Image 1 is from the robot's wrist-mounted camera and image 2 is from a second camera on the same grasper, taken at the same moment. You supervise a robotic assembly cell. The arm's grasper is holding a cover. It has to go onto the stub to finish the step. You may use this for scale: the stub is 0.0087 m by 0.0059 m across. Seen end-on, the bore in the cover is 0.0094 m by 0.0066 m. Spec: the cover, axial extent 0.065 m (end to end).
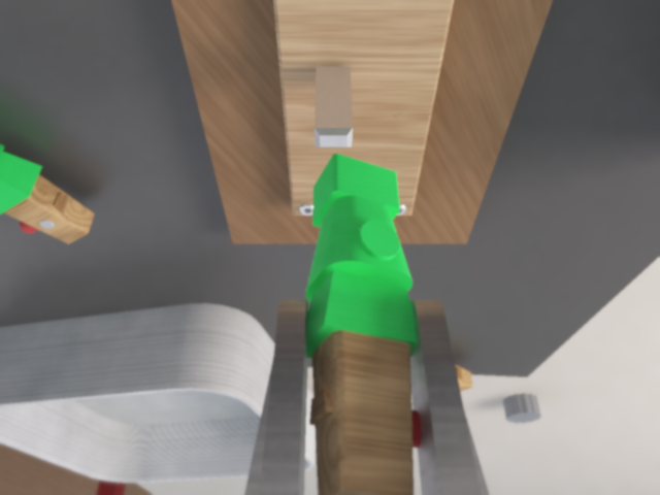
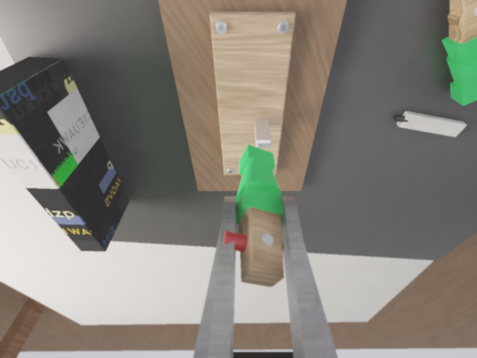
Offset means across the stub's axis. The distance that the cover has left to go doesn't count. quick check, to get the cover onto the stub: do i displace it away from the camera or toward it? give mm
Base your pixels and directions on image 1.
toward the camera, 1 mm

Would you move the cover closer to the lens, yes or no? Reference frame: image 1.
Yes

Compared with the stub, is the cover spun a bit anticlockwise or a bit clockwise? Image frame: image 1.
clockwise

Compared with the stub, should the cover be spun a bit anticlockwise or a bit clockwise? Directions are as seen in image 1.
anticlockwise

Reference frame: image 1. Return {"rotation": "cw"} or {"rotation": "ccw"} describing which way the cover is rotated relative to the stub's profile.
{"rotation": "cw"}

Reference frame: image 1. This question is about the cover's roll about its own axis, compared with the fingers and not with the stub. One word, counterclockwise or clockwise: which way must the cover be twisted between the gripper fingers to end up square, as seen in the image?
counterclockwise

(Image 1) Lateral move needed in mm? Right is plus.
-5 mm

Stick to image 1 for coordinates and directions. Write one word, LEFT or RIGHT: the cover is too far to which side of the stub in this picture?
RIGHT

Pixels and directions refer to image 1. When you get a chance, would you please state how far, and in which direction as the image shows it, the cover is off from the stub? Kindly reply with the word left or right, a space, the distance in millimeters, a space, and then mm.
right 5 mm
